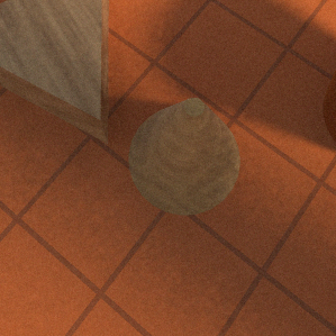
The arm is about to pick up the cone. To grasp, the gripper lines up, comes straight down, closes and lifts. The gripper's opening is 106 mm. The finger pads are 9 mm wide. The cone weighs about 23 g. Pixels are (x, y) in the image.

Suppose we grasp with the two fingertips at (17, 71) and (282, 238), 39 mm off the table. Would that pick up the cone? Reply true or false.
false
